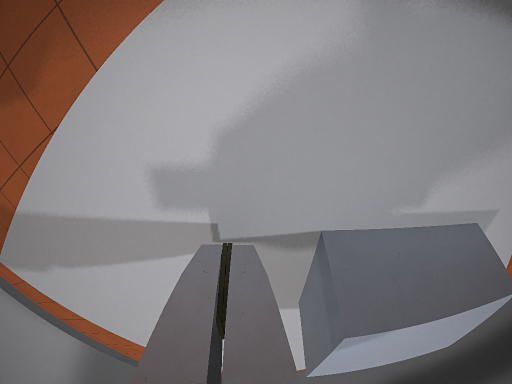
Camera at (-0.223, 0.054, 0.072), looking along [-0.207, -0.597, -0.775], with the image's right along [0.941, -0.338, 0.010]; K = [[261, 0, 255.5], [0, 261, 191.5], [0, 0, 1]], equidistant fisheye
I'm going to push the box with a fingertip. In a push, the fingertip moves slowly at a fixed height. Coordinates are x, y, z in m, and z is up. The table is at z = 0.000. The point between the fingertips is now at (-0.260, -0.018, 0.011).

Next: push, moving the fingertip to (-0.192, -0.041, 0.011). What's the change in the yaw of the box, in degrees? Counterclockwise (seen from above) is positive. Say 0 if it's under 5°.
-27

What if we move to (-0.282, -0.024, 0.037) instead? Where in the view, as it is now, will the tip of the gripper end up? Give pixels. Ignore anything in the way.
(177, 327)
